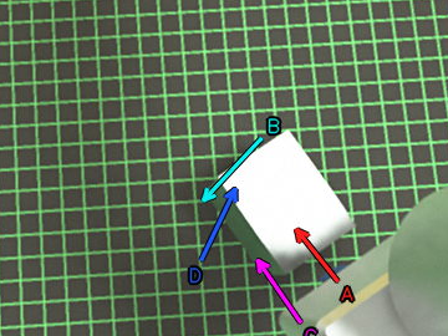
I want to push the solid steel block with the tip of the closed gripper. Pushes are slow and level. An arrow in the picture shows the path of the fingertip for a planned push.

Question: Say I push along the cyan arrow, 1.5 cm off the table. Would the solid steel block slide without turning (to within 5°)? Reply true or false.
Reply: false
